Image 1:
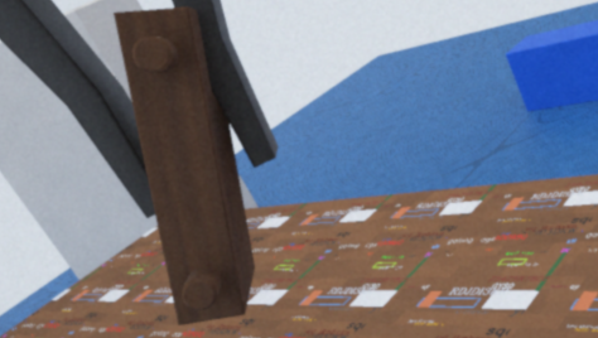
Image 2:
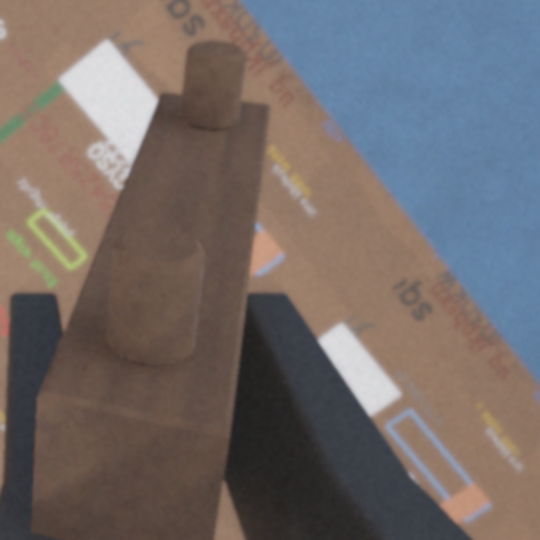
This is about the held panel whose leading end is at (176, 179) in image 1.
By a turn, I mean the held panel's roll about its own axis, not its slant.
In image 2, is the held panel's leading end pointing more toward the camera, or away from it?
Toward

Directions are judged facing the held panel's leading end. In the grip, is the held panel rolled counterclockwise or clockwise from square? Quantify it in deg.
19° clockwise

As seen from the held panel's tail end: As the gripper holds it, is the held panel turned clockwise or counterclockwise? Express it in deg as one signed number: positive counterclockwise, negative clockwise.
19

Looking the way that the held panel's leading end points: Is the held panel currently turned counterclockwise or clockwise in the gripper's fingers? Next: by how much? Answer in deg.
19° counterclockwise

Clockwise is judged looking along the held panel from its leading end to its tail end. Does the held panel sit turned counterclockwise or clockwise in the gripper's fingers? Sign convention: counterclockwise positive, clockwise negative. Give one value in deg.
-19
